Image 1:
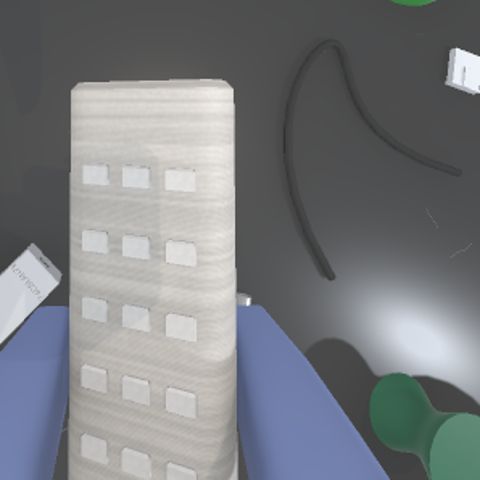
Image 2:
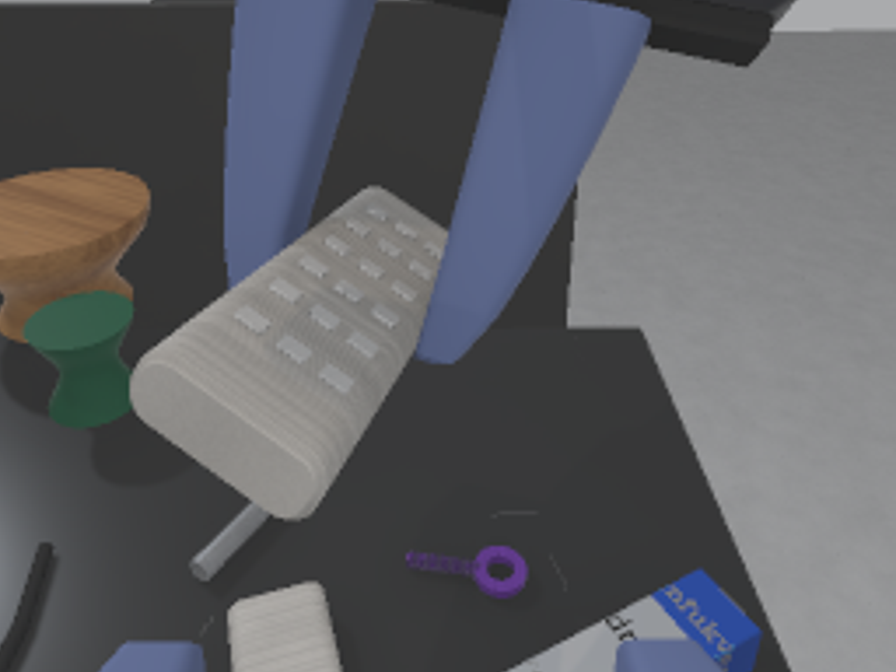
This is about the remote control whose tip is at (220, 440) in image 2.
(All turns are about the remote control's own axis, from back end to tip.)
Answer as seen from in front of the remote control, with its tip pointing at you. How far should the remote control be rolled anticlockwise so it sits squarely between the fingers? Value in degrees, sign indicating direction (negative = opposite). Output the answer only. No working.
+19.8
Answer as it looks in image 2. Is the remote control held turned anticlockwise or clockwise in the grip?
Clockwise
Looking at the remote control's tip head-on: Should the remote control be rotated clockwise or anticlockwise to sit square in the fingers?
Anticlockwise
